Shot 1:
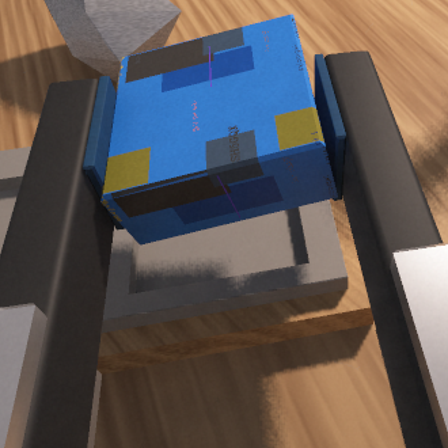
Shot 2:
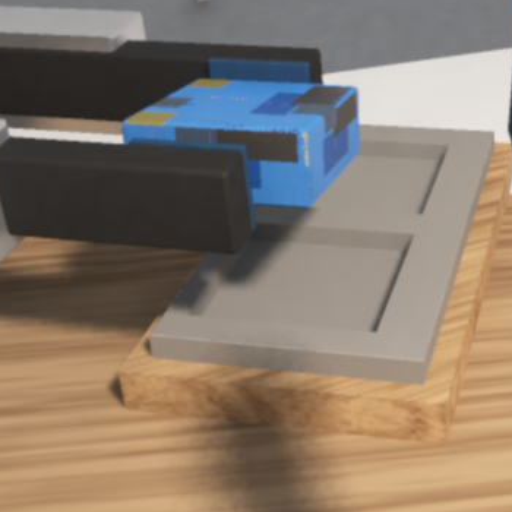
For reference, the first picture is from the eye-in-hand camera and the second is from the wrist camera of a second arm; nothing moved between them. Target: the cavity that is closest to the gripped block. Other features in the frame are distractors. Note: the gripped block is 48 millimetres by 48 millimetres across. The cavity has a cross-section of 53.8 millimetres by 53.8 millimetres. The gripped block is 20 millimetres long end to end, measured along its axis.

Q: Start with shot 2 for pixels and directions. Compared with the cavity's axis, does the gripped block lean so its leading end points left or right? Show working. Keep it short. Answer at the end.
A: Leading end at (251, 174)
20 mm back along its center line: (247, 102)
If it were straight, that would be at (243, 106)
The difference has a component of 3.6 px right
At about 3.85 px/mm, that's 3.6 / 3.85 = 0.9 mm
Its back end leans asin(0.9 / 20) = 3° that way, so its leading end points left
Answer: left
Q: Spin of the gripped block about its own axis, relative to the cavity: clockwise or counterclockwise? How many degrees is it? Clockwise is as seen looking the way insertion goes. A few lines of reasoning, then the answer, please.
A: Across its leading end, its midline runs from (171, 169) to (334, 180)
Matched to the cavity, that would run from (171, 170) to (334, 179)
So it's rolled about 1° clockwise
Answer: clockwise, 1 degree
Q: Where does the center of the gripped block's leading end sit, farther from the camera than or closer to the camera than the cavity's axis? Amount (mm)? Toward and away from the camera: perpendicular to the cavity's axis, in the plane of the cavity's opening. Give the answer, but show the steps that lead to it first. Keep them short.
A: Shot 2: leading end at (251, 174), cavity at (307, 272)
Shot 1: leading end at (233, 148), cavity at (216, 205)
Let g be the gap along the axis, d the offset away from shot 2's camera, and s the offset to the right in shot 2
s ≈ -12.8 mm
In shot 2 it looks 27.6 mm out along the axis: 0.86 g + 0.52 d + 0.01 s = 27.6
In shot 1 it looks 8.8 mm across the axis (right is positive): -0.99 d - 0.16 s = 8.8
Solving: g = 36.4 mm, d = -6.8 mm
Answer: closer, 6.8 mm
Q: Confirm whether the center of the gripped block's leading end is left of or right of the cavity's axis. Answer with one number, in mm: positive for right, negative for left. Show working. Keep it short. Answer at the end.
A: Leading end at (251, 174), cavity at (307, 272)
Gap along the axis ≈ 36.6 mm
Pushed straight in, it lands at (264, 289)
Its miss has a component of 44.3 px left
Scale that way ≈ 3.47 px/mm
Offset = 44.3 / 3.47 = 12.8 mm
Answer: -12.8
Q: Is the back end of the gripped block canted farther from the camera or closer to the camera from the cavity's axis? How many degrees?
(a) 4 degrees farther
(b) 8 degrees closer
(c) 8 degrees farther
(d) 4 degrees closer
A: c
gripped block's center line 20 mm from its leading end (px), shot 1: (208, 94)
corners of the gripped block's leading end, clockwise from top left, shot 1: (154, 110), (304, 72), (334, 197), (145, 243)
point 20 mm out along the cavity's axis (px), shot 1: (204, 167)
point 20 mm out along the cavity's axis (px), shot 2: (302, 212)
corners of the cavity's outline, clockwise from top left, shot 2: (250, 222), (414, 234), (376, 332), (186, 315)
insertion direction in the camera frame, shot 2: [0.03, 0.88, 0.48]
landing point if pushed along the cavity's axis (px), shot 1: (251, 224)
